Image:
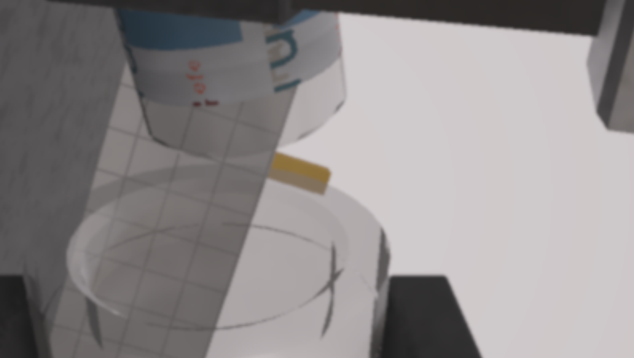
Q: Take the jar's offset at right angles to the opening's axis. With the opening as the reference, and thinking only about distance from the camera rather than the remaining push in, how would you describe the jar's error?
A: Further from the camera than the target
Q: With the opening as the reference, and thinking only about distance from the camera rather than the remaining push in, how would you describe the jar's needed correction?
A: Closer to the camera
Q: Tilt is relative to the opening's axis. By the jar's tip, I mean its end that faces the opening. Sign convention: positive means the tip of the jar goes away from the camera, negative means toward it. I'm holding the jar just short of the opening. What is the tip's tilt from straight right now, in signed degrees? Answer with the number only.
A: 2
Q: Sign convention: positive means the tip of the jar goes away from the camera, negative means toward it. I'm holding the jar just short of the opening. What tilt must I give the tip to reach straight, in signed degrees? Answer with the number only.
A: -2
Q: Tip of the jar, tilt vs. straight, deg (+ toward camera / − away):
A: -2°
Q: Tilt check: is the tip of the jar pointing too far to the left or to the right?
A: right
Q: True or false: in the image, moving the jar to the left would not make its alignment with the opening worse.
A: True
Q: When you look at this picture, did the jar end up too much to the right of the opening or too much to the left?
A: right
